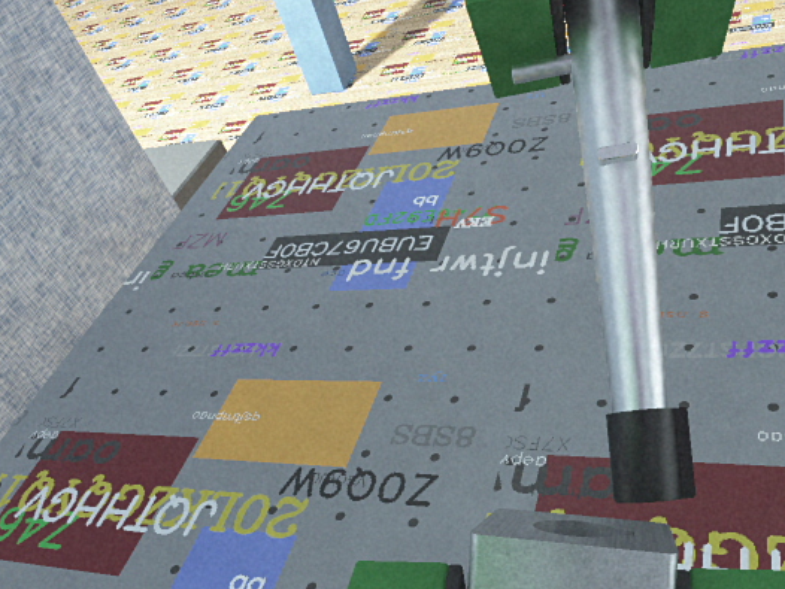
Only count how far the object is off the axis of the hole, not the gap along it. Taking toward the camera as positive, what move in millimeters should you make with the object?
17.7 mm
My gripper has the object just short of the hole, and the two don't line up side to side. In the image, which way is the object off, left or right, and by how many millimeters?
Right, 7.2 mm
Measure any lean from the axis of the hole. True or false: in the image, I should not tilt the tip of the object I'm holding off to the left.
False
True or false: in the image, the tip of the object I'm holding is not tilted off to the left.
True
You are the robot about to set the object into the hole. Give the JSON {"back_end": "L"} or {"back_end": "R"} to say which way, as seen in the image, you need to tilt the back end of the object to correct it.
{"back_end": "R"}
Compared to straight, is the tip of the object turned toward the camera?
Yes
